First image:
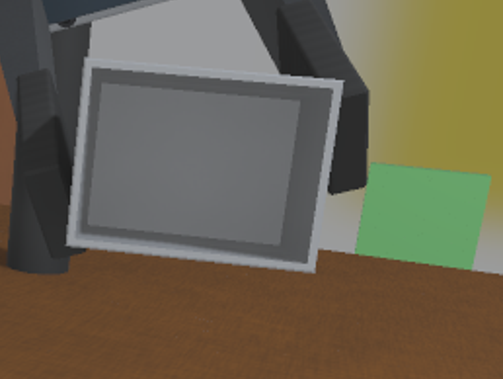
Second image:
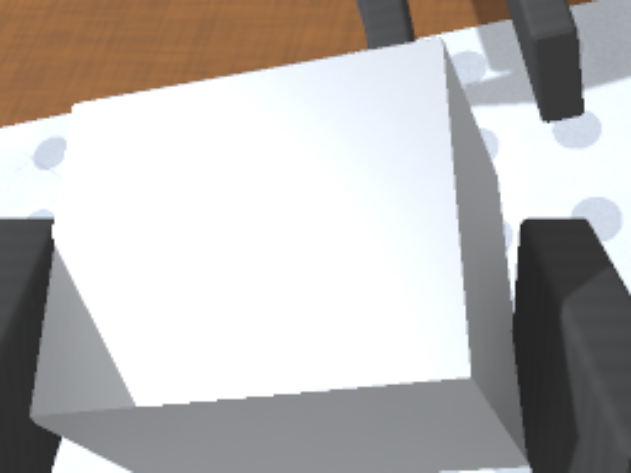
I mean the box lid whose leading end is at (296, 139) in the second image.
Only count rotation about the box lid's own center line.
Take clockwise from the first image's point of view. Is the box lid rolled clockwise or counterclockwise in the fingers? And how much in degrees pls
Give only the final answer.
clockwise, 19 deg
